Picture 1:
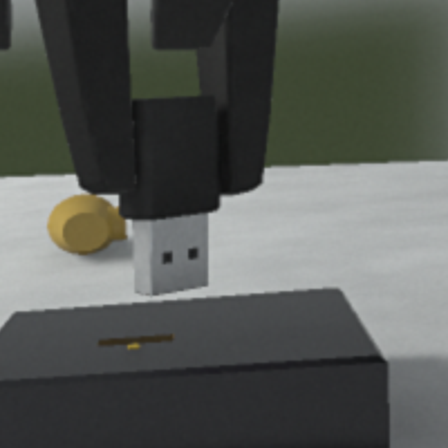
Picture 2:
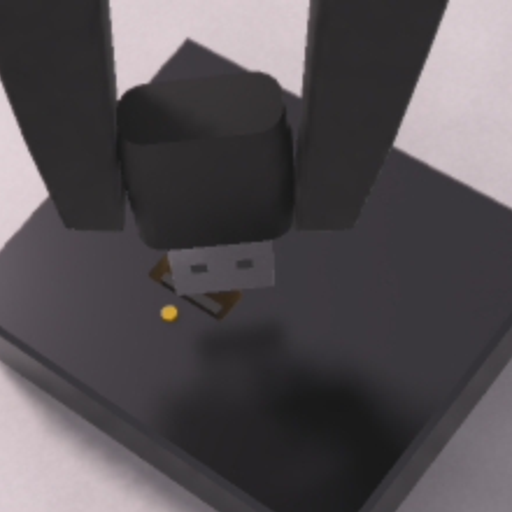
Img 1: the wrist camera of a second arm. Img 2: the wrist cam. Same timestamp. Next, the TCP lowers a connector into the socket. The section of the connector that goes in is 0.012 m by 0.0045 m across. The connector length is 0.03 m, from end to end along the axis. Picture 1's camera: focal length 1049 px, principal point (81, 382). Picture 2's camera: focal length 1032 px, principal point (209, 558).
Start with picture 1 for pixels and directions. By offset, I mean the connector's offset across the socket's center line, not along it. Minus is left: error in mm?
6.5 mm
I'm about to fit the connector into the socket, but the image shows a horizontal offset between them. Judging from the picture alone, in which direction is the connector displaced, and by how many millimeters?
Right, 6.5 mm.
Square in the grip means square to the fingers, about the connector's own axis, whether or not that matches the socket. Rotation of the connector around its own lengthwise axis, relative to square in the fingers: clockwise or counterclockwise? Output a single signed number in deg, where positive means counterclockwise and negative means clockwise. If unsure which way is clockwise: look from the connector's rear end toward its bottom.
3
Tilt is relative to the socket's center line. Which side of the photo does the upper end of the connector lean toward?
The right.
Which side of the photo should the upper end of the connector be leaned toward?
The left.
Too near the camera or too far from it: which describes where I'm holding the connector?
Too near the camera.
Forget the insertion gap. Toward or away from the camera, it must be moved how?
Away from the camera
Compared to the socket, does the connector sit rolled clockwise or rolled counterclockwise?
Counterclockwise
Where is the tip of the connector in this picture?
(172, 289)
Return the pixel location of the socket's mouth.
(135, 340)
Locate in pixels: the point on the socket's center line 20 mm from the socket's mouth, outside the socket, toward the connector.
(124, 217)
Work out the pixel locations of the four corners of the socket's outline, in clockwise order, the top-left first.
(99, 339), (174, 334), (173, 341), (96, 346)
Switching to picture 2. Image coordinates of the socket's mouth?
(194, 284)
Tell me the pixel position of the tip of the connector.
(224, 275)
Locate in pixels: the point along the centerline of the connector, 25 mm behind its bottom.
(204, 140)
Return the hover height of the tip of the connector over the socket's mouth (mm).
8.0 mm
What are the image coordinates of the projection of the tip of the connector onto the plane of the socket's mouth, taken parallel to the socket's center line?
(232, 309)
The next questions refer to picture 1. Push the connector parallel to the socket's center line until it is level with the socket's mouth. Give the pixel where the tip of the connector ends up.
(175, 337)
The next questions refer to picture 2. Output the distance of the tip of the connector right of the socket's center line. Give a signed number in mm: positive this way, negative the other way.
4.0
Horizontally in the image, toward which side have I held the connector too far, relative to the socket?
The right.
